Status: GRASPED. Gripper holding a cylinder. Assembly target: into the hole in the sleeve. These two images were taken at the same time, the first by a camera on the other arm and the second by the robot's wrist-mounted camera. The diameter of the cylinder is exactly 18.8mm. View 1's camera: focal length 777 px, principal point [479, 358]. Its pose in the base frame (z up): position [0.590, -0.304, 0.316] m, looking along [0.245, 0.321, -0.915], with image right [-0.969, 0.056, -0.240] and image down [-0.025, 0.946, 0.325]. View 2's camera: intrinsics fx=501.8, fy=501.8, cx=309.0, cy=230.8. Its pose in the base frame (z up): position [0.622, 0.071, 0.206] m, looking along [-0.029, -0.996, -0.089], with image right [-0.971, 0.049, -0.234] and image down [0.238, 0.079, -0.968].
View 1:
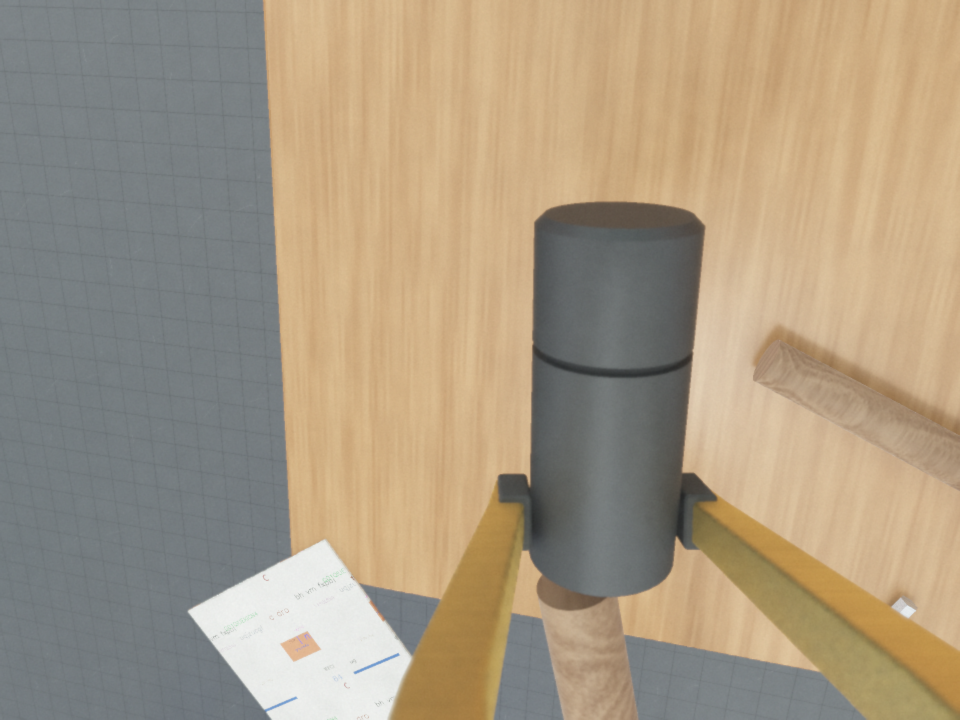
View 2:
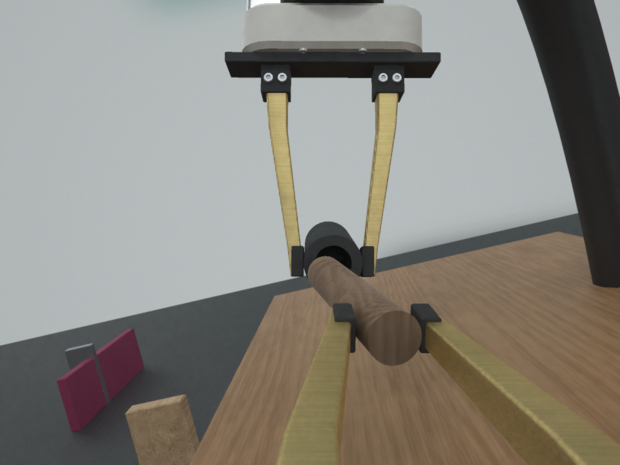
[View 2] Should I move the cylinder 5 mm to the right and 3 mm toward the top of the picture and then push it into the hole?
Not yet. Tilt the cylinder's tail end 11 degrees to the left, pivoting on its tip. Then make that move, and slide it straight in.
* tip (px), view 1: [575, 583]
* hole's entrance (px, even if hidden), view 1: [600, 552]
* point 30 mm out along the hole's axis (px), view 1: [594, 656]
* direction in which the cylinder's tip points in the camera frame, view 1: [-0.20, -0.91, -0.36]
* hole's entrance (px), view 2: [333, 263]
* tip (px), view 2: [324, 273]
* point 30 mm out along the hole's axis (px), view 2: [336, 274]
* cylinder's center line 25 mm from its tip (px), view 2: [336, 284]
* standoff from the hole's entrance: 11 mm
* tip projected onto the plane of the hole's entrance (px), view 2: [324, 269]
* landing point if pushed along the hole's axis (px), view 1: [576, 544]
